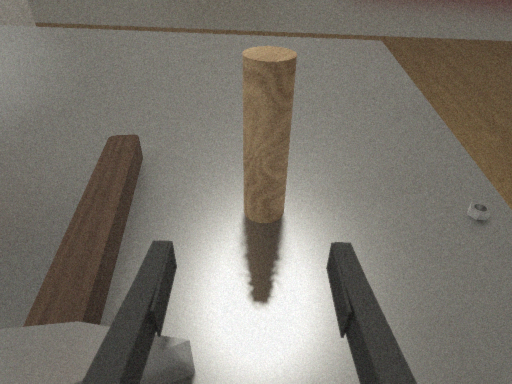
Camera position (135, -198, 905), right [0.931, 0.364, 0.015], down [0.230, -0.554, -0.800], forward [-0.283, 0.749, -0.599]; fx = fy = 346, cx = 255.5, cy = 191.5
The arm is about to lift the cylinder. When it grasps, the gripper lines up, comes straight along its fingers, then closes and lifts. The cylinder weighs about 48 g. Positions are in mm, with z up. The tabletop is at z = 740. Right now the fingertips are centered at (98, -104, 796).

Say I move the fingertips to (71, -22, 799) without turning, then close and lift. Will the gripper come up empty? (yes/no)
yes

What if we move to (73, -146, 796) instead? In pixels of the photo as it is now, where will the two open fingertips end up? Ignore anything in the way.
(48, 316) and (233, 317)

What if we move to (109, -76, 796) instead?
(226, 219) and (363, 221)

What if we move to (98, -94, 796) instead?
(186, 239) and (332, 240)

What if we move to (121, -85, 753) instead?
(241, 298) and (366, 299)

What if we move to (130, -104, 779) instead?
(244, 301) and (396, 303)

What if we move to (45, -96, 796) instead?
(87, 212) and (222, 213)

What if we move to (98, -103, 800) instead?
(174, 245) and (330, 247)

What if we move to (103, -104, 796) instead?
(185, 257) and (340, 258)
